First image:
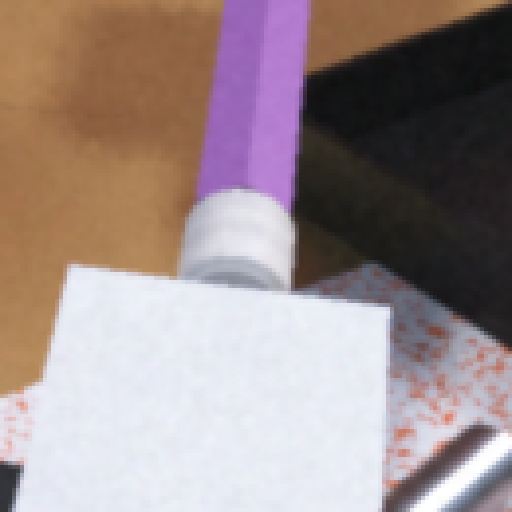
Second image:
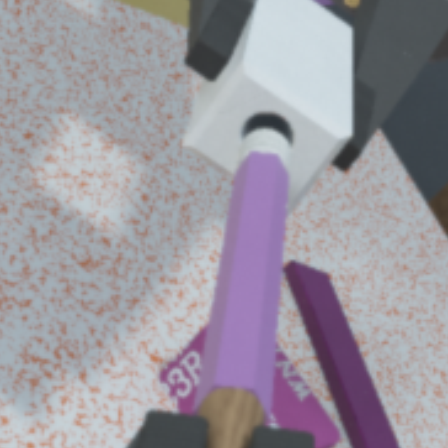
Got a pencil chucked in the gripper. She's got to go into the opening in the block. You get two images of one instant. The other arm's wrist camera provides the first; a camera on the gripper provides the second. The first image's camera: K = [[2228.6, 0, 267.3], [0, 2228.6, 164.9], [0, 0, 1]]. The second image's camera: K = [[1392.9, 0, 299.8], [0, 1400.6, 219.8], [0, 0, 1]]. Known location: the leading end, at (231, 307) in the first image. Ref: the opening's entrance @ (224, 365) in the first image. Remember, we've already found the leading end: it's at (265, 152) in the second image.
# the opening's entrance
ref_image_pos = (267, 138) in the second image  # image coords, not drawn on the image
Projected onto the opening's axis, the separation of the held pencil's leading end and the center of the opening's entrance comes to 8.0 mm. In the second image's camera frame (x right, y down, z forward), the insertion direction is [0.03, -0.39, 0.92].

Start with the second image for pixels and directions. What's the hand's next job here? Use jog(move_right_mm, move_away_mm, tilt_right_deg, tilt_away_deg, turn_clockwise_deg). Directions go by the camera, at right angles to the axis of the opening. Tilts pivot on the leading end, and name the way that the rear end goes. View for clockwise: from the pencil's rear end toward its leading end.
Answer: jog(-0.1, 0.0, -1, 0, 0)
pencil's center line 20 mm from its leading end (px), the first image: (246, 175)
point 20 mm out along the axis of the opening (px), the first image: (242, 226)
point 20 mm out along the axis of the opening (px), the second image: (261, 174)
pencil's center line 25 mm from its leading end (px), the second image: (258, 201)
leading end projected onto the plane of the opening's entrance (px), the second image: (267, 138)
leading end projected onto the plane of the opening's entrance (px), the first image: (223, 365)
